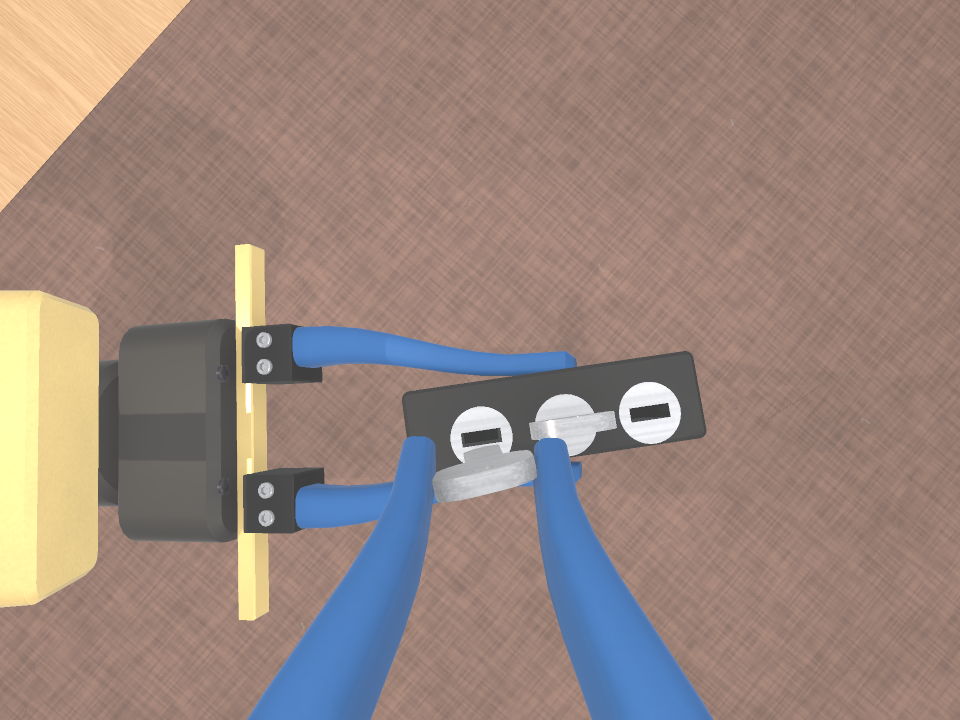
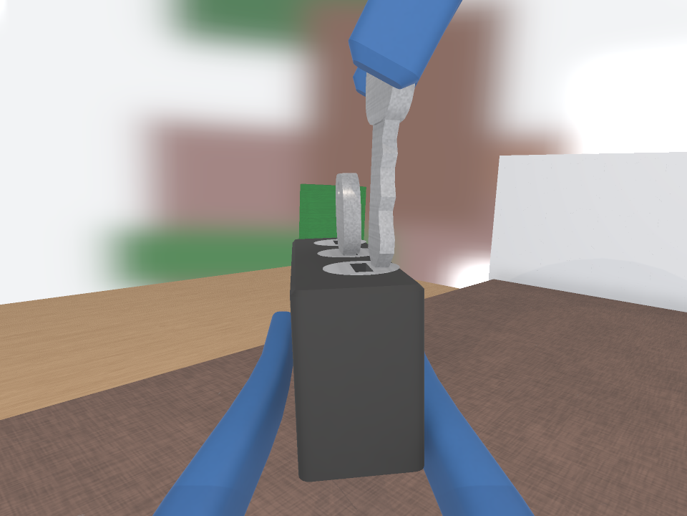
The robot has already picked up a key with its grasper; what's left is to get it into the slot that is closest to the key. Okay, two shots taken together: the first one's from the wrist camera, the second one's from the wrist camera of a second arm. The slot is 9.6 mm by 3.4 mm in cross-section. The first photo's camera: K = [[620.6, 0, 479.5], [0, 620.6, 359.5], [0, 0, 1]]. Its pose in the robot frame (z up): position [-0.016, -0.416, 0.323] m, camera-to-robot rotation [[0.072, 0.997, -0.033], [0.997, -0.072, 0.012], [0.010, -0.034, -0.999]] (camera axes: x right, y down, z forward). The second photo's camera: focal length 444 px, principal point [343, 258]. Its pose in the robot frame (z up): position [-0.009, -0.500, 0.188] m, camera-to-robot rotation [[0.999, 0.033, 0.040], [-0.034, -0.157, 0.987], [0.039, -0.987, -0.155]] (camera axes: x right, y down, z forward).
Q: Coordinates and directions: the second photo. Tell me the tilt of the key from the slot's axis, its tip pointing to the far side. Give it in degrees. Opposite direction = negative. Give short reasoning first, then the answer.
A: If it were straight, the key would be seen about 80° from end-on
It's seen about 80° from end-on
Its back end leans 80 - 80 = 0°
Final answer: 0
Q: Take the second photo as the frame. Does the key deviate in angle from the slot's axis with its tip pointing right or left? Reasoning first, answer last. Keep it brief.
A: Tip at [380, 265]
30 mm back along its center line: [387, 105]
If it were straight, that would be at [377, 104]
The difference has a component of 9.7 px right
At about 5.47 px/mm, that's 9.7 / 5.47 = 1.8 mm
Its back end leans asin(1.8 / 30) = 3° that way, so its tip points left
Final answer: left
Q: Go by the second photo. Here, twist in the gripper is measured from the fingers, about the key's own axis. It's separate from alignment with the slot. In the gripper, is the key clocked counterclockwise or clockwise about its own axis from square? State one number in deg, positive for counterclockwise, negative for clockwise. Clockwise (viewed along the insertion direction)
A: 14
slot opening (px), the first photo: [481, 437]
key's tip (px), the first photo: [481, 453]
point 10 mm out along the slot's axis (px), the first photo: [481, 438]
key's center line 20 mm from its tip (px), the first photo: [482, 463]
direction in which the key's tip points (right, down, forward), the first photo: [-0.01, 0.04, 1.00]
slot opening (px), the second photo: [361, 267]
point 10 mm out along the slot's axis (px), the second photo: [359, 215]
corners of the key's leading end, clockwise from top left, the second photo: [371, 264], [385, 264], [389, 267], [375, 267]
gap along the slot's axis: 0.2 mm
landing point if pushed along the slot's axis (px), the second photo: [380, 267]
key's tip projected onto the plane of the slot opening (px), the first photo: [481, 453]
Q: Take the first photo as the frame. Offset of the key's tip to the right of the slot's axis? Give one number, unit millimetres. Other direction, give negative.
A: -0.1
